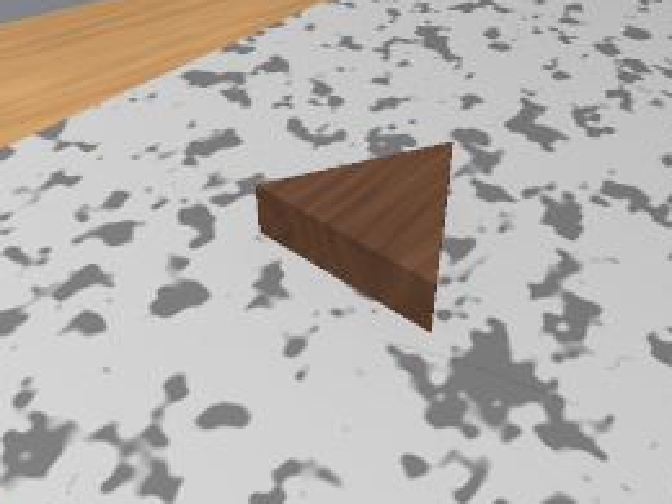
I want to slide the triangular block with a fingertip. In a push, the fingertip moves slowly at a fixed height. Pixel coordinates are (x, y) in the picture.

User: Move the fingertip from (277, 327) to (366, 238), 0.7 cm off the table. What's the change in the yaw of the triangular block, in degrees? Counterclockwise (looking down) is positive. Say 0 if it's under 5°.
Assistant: 0
